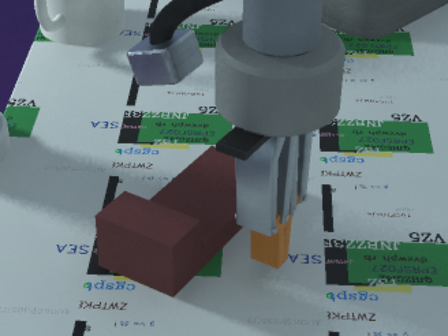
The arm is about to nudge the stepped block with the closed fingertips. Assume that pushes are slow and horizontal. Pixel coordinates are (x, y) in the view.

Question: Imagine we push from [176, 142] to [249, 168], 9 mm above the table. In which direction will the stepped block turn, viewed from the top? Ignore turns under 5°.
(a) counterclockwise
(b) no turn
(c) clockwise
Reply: c
